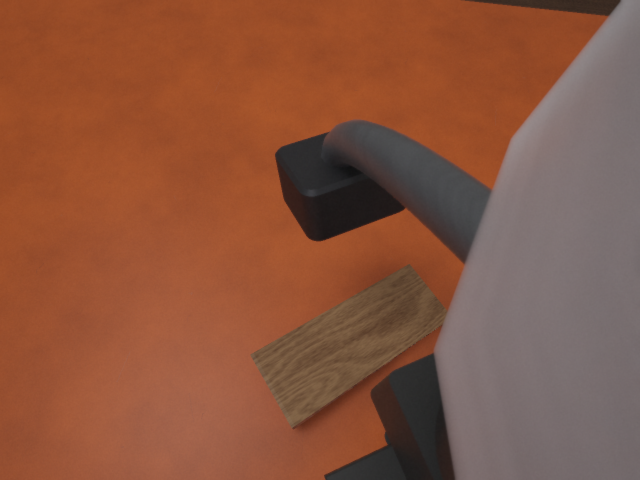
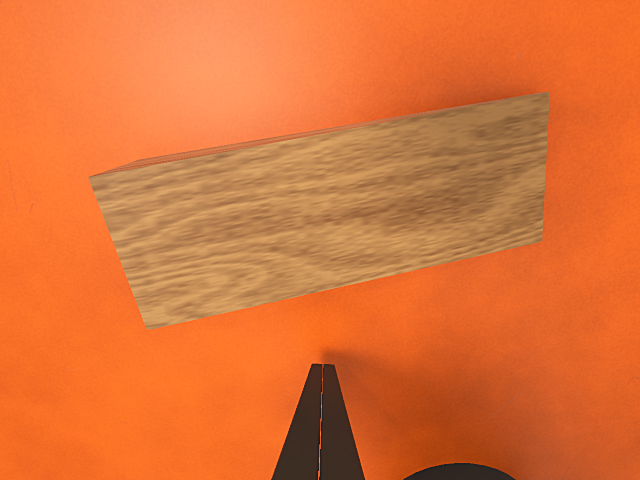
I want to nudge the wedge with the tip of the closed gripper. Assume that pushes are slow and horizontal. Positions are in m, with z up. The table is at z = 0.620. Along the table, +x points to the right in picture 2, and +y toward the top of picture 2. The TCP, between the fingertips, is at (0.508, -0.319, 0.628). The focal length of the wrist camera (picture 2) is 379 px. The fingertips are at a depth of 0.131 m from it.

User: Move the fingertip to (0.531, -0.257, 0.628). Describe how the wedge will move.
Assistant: It slides, and turns counterclockwise by about 25° (seen from above).
